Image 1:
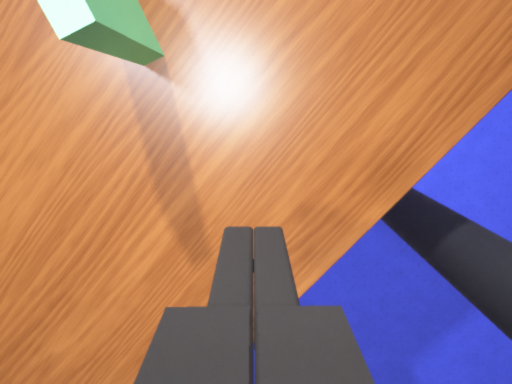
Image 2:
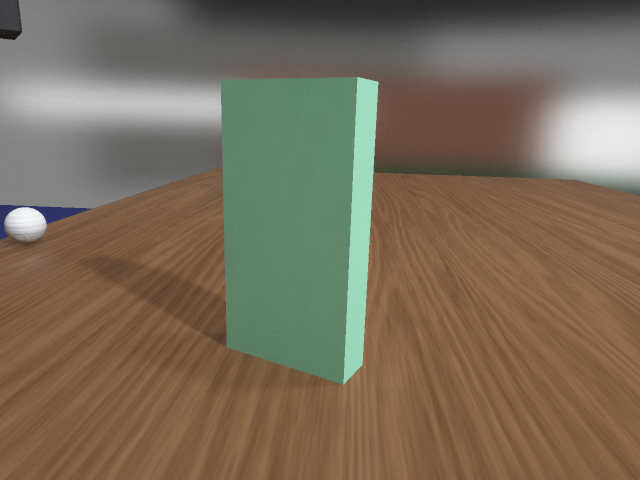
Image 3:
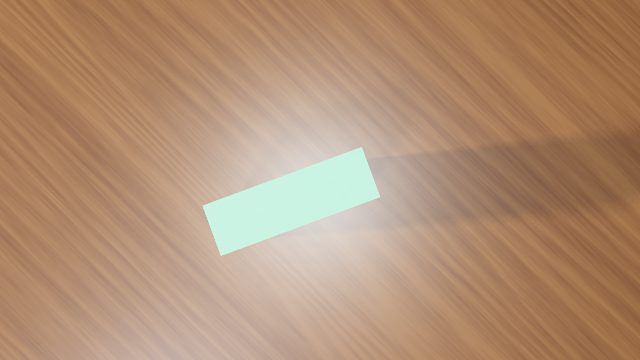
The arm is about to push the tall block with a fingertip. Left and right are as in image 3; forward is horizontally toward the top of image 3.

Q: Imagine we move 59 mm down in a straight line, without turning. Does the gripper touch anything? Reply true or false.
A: false
